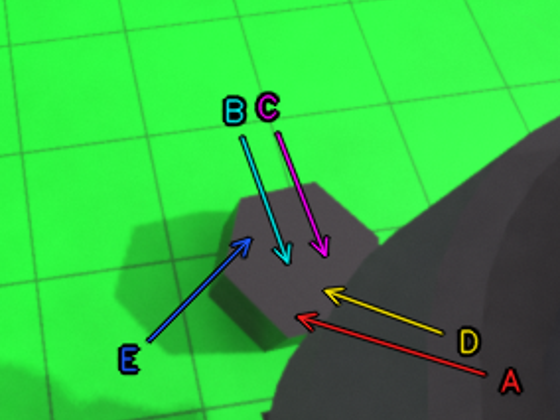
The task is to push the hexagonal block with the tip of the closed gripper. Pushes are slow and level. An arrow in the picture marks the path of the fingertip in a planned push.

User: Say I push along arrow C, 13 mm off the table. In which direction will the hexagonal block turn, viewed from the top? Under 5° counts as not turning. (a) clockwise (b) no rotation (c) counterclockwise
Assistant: a
